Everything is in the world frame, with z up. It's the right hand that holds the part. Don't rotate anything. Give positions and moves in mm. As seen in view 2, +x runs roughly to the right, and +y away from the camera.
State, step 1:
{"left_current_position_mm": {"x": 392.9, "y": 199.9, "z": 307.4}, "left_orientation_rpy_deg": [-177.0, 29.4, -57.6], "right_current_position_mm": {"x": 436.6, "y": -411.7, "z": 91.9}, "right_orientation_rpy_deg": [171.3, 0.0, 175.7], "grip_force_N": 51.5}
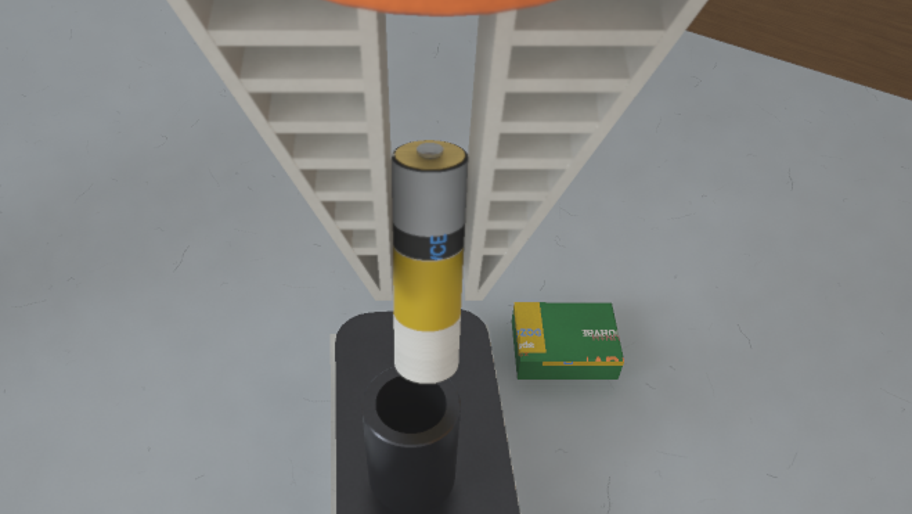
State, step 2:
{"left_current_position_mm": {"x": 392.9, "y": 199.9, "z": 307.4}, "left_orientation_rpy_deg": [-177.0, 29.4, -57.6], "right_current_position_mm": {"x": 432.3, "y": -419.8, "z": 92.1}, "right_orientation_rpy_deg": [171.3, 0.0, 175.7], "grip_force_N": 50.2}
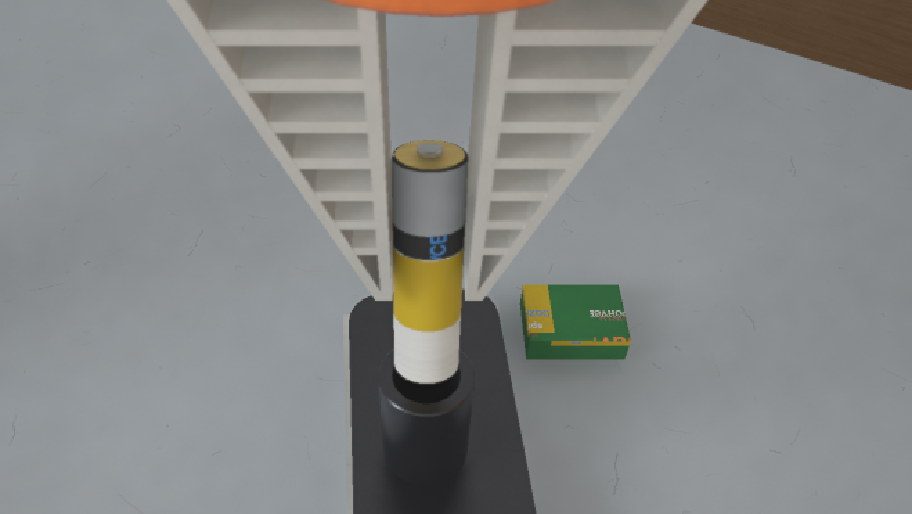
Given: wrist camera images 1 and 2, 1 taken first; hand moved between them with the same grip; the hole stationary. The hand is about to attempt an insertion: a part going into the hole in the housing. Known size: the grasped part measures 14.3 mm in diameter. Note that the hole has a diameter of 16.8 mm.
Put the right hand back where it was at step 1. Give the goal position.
{"x": 436.6, "y": -411.7, "z": 91.9}

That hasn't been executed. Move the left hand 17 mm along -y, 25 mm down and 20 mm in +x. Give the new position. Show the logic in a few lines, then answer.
Now at {"x": 392.9, "y": 199.9, "z": 307.4}
Move by {"x": 20.0, "y": -17.0, "z": -25.0}
x: 392.9 + 20.0 = 412.9
y: 199.9 - 17.0 = 182.9
z: 307.4 - 25.0 = 282.4
Answer: {"x": 412.9, "y": 182.9, "z": 282.4}

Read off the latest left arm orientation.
[-177.0, 29.4, -57.6]

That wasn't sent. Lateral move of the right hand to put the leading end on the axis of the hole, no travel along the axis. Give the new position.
{"x": 432.9, "y": -413.9, "z": 92.1}
